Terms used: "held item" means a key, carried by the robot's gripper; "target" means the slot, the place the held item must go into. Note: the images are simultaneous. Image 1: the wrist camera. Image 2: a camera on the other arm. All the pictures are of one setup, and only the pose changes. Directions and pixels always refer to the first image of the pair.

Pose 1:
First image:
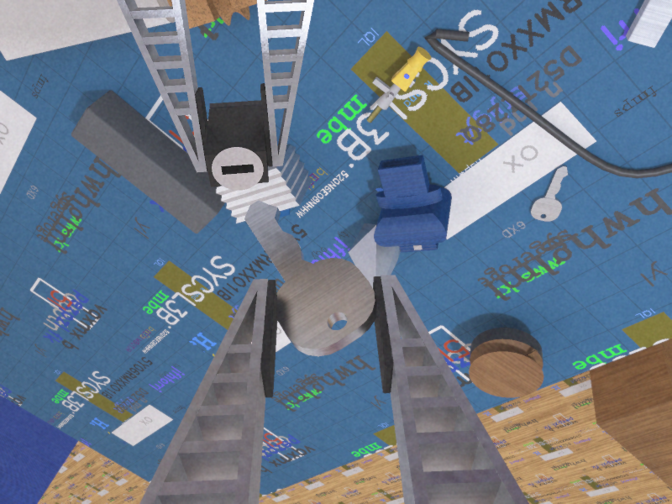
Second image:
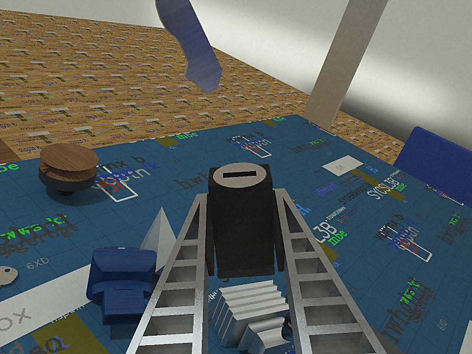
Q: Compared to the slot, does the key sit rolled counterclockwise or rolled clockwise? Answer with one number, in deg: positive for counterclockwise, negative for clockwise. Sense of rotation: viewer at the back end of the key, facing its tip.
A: 17

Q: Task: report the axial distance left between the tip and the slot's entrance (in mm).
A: 24.3

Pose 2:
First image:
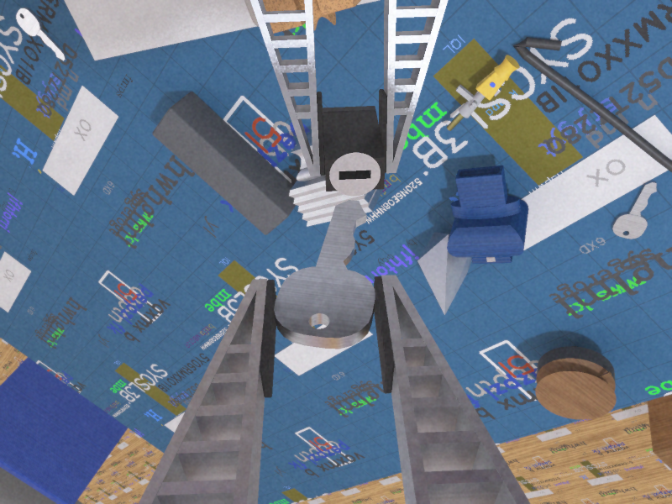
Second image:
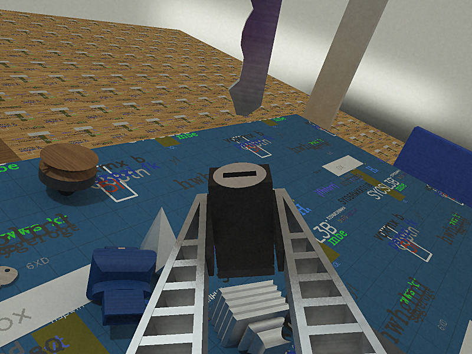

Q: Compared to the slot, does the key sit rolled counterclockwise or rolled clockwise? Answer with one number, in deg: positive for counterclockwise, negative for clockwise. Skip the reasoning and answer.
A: -1

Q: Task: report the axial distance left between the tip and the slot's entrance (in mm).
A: 17.8

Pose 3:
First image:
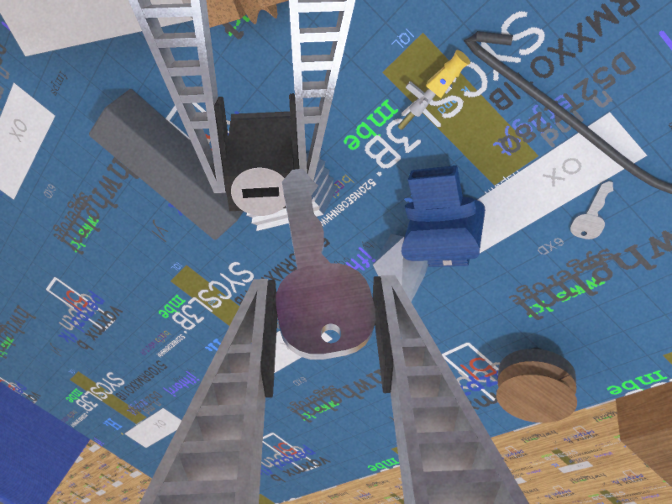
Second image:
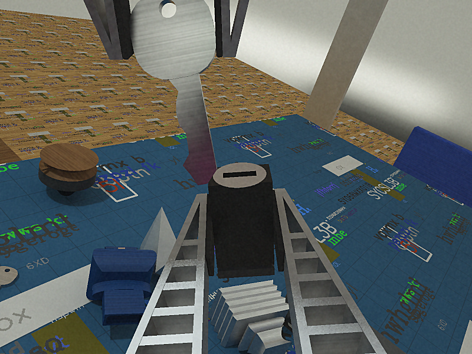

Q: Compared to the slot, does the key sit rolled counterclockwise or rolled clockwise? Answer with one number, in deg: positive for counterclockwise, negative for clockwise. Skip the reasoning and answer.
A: 0

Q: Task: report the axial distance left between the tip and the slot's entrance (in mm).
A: 1.4

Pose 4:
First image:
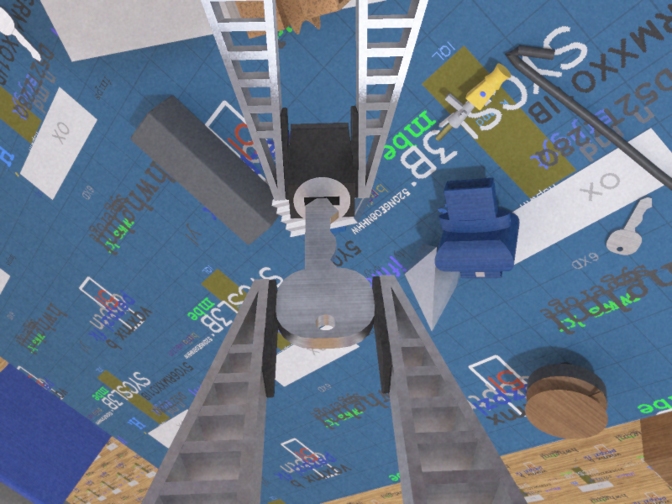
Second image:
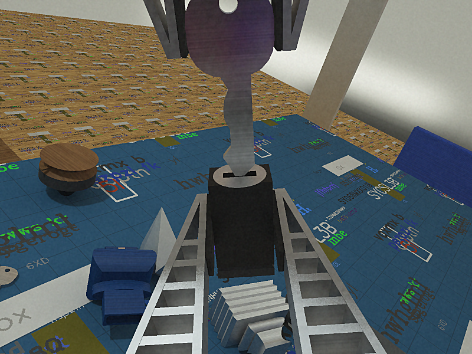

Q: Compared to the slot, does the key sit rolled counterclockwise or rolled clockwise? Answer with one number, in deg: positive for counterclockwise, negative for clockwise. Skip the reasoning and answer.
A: 0

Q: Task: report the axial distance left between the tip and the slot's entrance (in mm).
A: 0.2

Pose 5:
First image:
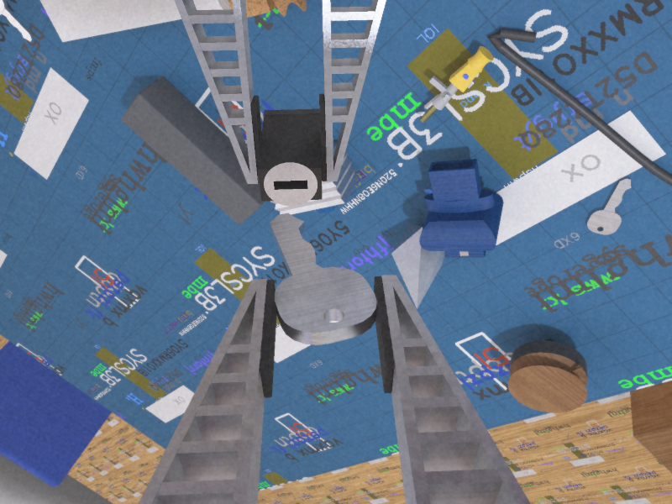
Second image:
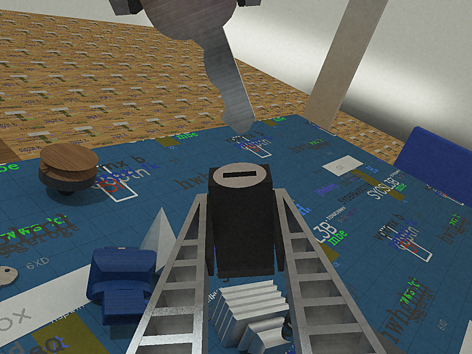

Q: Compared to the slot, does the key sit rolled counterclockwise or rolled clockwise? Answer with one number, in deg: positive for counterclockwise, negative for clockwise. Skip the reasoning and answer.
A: 0

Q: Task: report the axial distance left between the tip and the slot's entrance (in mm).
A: 11.6

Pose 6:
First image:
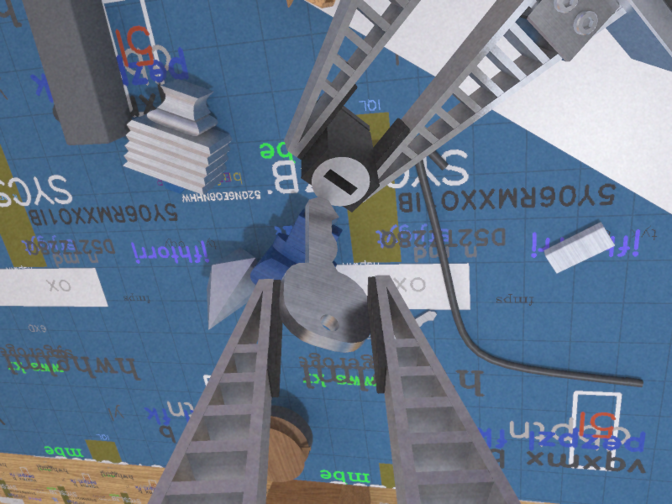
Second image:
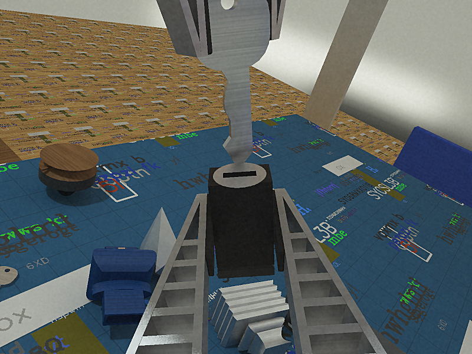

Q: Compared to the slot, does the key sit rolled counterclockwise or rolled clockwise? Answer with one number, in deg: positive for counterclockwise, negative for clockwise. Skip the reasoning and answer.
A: 14

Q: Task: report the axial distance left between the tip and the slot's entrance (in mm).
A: 0.1
